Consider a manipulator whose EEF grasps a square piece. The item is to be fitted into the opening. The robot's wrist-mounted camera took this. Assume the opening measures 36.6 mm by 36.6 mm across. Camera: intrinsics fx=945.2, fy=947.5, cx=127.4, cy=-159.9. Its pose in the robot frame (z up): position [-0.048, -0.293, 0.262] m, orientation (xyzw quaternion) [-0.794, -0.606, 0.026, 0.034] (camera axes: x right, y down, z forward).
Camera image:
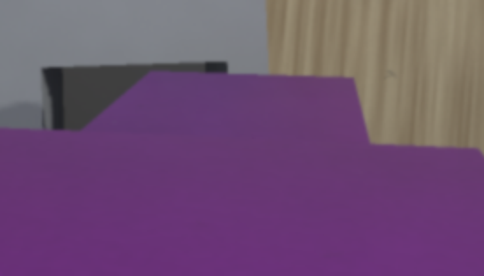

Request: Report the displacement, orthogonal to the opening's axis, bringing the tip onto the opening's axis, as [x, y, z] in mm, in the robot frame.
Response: [-4.2, -19.7, 0.0]
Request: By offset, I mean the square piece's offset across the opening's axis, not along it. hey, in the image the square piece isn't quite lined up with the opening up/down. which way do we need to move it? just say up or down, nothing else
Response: down
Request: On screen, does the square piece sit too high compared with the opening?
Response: Yes
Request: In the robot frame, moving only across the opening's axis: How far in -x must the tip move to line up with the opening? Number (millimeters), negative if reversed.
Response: 4
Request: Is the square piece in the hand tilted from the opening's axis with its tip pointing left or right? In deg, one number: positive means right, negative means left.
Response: 11.3
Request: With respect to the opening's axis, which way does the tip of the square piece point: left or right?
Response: Right
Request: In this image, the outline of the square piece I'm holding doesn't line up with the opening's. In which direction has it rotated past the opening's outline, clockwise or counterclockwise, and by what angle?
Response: Clockwise, 1.9°.
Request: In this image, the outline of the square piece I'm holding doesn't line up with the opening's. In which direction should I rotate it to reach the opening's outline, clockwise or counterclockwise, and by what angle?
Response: Counterclockwise, 1.9°.
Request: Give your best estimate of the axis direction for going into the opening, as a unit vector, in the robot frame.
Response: [0.00, 0.00, -1.00]
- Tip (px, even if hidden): [251, 176]
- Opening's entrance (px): [137, 160]
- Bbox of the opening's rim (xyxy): [41, 61, 235, 260]
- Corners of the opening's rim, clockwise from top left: [41, 67], [227, 61], [235, 254], [45, 260]
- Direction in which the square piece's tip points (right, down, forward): [0.19, 0.09, 0.98]
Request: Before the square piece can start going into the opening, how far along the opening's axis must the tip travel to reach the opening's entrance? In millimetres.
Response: Can't tell exactly from nearly end-on: about 9 to 30 mm. A look from the side would settle it.
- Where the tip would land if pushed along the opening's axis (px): [240, 153]
